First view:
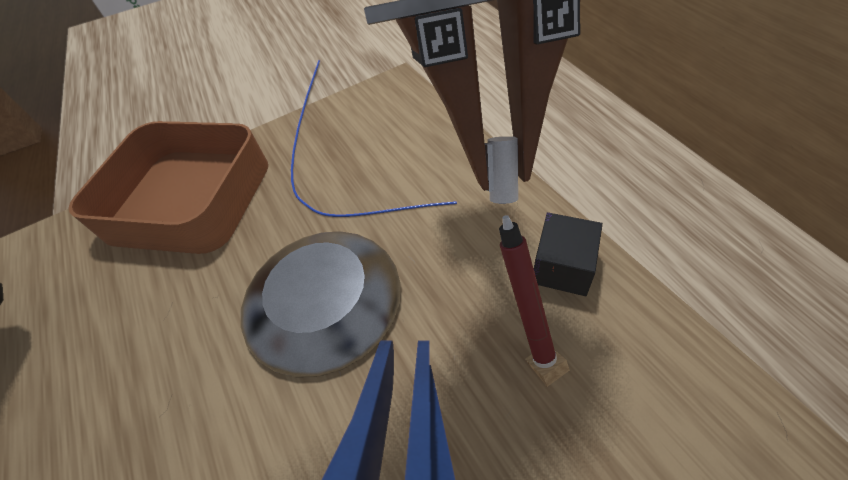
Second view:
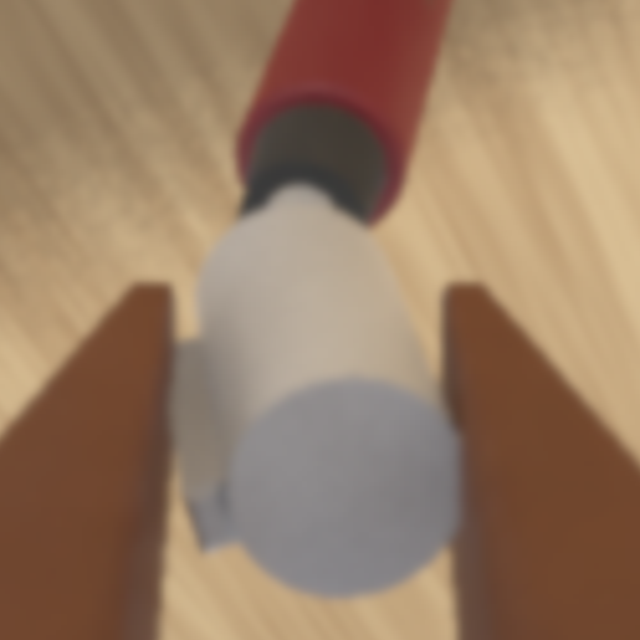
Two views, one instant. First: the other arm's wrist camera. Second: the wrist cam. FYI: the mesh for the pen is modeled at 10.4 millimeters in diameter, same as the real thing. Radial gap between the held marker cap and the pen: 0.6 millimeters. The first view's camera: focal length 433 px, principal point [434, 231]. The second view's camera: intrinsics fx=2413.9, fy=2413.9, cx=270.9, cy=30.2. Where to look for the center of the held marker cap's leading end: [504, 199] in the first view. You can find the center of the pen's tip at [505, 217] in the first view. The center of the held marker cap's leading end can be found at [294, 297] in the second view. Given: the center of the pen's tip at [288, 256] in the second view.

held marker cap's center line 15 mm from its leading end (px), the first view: [503, 168]
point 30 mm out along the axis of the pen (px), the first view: [490, 161]
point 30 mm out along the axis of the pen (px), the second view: [208, 494]
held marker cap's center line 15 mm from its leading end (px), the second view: [319, 388]
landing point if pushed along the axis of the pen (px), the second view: [313, 239]
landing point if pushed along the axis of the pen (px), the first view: [508, 214]

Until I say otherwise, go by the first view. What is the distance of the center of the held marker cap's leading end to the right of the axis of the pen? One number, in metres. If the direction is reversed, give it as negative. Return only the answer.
0.0015

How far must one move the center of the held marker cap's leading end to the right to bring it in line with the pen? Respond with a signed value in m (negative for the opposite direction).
-0.0015

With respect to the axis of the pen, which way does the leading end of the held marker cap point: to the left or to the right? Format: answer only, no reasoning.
left

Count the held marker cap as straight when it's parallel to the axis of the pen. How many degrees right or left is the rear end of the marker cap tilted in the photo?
13° right.

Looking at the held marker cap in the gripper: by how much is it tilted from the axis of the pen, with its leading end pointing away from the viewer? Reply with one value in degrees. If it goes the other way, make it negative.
-10

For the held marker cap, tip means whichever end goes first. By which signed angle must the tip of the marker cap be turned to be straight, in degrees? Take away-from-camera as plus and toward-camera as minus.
+10°

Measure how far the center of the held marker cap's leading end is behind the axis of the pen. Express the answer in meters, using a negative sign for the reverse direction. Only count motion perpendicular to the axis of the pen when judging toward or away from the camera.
0.0018

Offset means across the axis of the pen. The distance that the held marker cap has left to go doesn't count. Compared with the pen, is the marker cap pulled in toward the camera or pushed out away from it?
Pushed out

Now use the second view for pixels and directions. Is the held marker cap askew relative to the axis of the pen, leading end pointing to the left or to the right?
left
